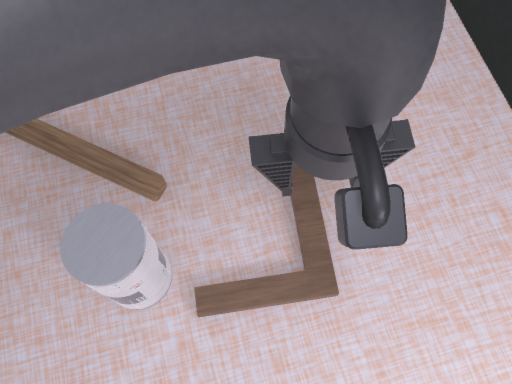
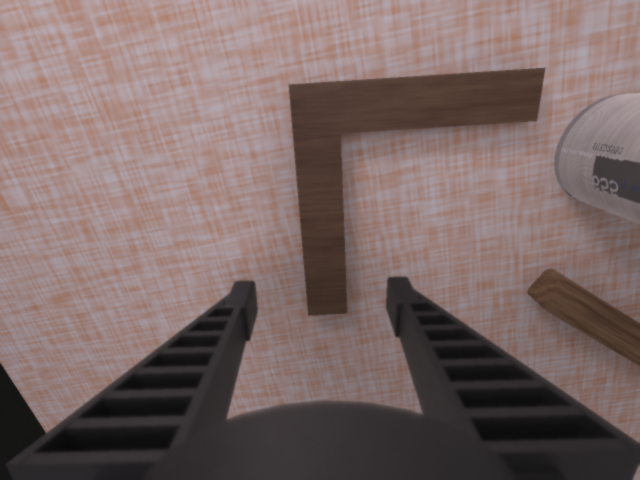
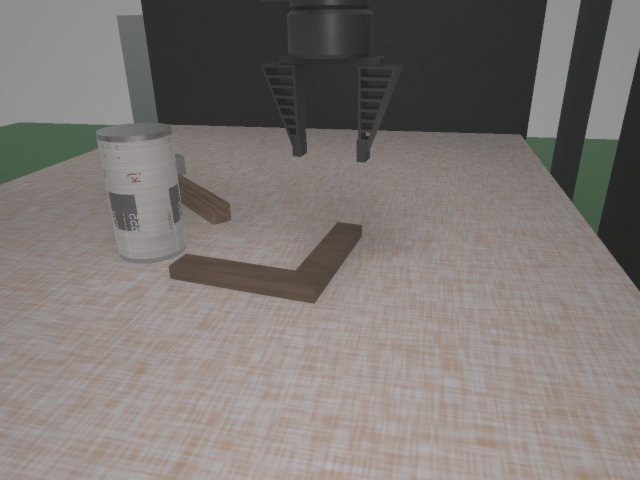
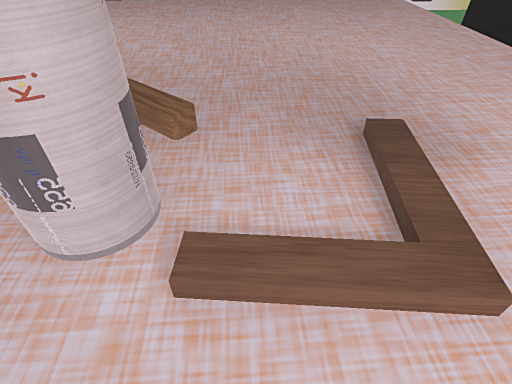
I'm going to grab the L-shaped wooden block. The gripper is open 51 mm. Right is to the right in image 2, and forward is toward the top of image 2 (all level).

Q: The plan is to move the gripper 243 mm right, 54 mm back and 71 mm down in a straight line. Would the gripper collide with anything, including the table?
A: No
